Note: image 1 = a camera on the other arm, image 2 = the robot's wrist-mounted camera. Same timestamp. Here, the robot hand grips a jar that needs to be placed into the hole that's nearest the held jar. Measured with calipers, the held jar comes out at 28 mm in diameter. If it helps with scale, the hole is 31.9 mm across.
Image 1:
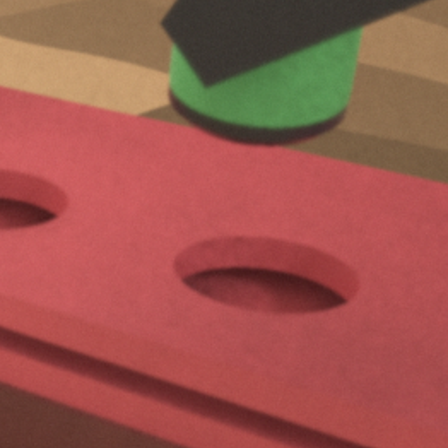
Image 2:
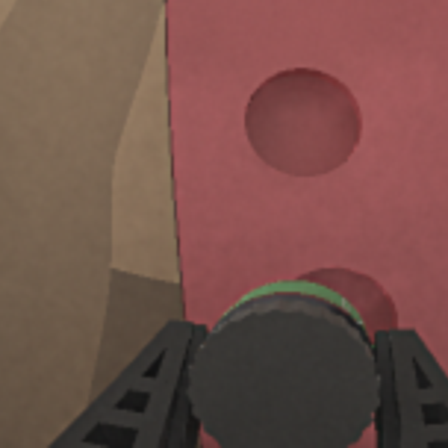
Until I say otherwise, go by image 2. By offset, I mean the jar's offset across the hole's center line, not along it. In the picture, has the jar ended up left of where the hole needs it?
Yes
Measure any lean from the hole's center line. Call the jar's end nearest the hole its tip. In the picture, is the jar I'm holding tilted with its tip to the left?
No
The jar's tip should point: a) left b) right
a
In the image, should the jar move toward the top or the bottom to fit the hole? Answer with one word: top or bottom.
top
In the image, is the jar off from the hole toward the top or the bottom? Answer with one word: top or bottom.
bottom
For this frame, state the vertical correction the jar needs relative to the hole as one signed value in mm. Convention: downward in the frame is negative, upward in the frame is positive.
+1 mm
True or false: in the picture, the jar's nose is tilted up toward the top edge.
True
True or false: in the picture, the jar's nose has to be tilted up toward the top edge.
False
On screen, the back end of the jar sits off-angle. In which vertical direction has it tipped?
Down
